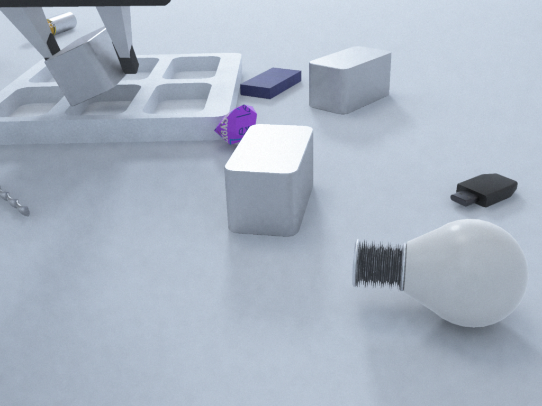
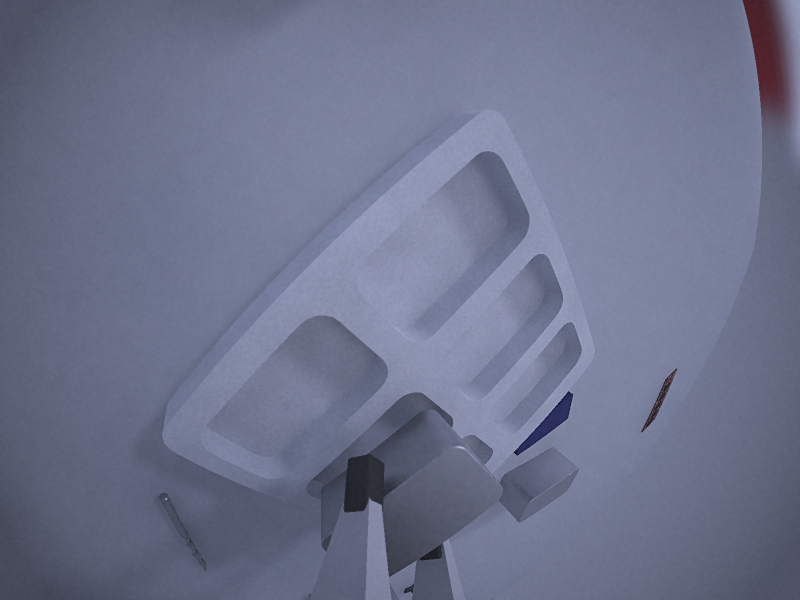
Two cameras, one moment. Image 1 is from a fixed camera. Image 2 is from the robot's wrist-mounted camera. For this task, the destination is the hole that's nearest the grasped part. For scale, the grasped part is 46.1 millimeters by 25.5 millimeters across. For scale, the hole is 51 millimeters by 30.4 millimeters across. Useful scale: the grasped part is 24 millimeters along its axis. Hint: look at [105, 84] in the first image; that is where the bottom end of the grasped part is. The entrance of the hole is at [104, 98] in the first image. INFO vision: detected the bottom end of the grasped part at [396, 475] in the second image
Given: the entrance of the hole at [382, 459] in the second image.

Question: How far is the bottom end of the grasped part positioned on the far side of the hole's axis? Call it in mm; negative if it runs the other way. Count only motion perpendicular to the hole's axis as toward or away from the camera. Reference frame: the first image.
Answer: 0
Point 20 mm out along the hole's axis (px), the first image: [99, 60]
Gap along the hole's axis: 8 mm
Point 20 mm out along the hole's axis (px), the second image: [410, 504]
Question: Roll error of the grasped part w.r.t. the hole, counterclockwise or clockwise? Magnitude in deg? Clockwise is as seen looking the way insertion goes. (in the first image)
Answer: 5° clockwise
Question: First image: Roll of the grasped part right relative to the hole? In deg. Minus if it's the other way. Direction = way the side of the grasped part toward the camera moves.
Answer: -5
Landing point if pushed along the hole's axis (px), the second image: [386, 459]
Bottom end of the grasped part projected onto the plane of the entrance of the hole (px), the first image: [108, 98]
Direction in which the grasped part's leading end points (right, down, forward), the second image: [-0.20, -0.06, 0.98]
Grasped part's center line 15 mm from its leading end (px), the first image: [90, 57]
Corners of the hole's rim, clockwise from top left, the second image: [298, 491], [413, 385], [459, 422], [359, 512]
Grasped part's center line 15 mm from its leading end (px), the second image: [406, 503]
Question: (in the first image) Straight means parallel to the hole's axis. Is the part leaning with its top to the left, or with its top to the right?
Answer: Top to the left
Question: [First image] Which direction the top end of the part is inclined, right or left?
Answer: It is inclined to the left.
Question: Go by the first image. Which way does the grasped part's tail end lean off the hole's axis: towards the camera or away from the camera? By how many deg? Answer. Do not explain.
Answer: 7° away
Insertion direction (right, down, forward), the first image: [0.03, 0.89, 0.45]
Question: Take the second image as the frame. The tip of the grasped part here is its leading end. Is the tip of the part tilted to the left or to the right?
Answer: The tip is tilted to the right.
